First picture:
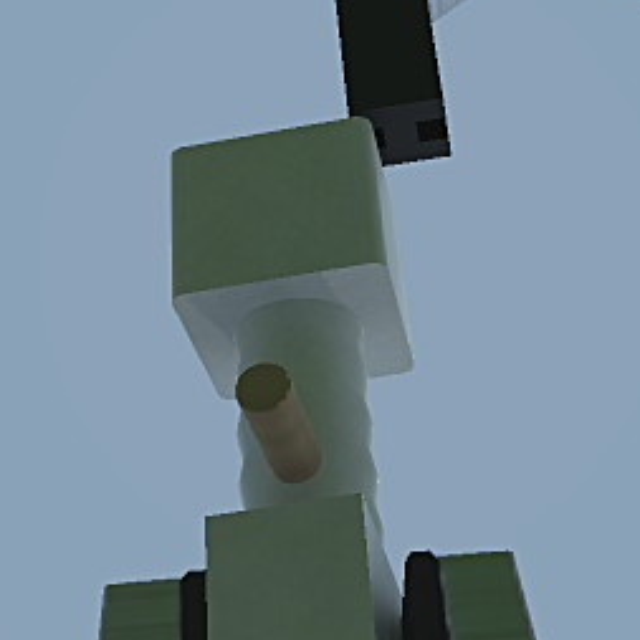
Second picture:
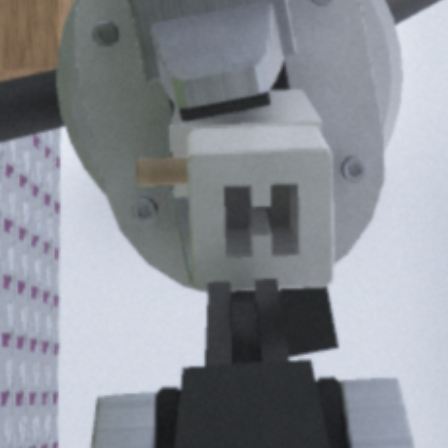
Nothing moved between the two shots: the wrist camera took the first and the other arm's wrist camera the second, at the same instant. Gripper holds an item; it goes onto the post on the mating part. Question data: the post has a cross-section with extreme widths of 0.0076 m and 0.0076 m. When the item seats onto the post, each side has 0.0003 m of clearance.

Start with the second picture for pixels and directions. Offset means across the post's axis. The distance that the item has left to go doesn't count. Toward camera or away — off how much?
9.8 mm toward the camera.

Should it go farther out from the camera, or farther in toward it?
Farther out from the camera, 9.8 mm.

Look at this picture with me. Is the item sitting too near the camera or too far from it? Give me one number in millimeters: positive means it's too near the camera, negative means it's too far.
+9.8 mm

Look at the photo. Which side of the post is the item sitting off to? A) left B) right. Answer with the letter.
B

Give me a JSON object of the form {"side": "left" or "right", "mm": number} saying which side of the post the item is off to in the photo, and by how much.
{"side": "right", "mm": 2.9}
